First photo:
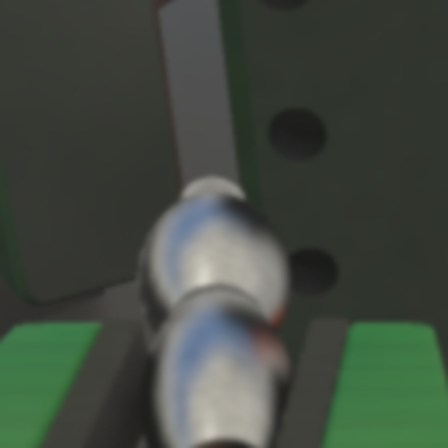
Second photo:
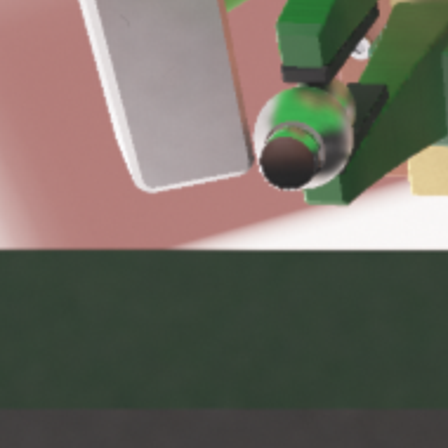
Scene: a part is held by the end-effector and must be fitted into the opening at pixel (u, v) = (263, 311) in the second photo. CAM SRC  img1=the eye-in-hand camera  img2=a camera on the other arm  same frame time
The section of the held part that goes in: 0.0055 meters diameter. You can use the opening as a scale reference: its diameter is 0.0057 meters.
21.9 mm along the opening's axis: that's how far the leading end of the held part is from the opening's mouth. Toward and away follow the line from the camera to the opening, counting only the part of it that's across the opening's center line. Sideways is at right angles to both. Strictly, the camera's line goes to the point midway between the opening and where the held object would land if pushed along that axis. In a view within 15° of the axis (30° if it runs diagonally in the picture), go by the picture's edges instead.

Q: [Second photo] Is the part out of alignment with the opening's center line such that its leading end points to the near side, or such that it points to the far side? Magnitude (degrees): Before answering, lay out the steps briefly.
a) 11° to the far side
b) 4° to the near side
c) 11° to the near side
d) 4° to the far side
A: Leading end at (287, 163)
30 mm back along its center line: (316, 118)
If it were straight, that would be at (343, 81)
The difference has a component of 44.5 px to the far side
At about 7.87 px/mm, that's 44.5 / 7.87 = 5.7 mm
Its tail end leans asin(5.7 / 30) = 11° that way, so its leading end points to the near side
Answer: c
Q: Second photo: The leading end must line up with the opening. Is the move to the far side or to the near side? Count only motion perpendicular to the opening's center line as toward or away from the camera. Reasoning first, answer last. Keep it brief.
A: The second photo: leading end at (287, 163), opening at (263, 311)
The first photo: leading end at (212, 208), opening at (297, 134)
Let g be the gap along the axis, d the offset away from the second photo's camera, and s the offset to the right in the second photo
s ≈ -4.9 mm
In the second photo it looks 13.7 mm out along the axis: 0.5 g - 0.86 d - 0.04 s = 13.7
In the first photo it looks -5.6 mm across the axis (right is positive): 0.64 d + 0.77 s = -5.6
Solving: g = 22.1 mm, d = -2.9 mm
Answer: far side
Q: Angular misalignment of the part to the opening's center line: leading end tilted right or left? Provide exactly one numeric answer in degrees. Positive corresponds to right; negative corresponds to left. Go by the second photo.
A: 1
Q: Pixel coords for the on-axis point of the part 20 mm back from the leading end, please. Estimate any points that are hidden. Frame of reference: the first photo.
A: (215, 293)
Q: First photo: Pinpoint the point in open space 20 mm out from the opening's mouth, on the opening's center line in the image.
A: (281, 221)
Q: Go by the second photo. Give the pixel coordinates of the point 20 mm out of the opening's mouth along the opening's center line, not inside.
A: (313, 221)
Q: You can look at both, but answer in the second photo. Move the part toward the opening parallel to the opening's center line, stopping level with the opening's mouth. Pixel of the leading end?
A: (225, 253)
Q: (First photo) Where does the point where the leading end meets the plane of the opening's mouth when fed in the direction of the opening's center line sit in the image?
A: (240, 114)
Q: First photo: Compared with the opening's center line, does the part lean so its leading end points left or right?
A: left
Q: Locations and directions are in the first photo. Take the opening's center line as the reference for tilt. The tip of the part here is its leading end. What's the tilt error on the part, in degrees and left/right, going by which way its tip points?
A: 6° left
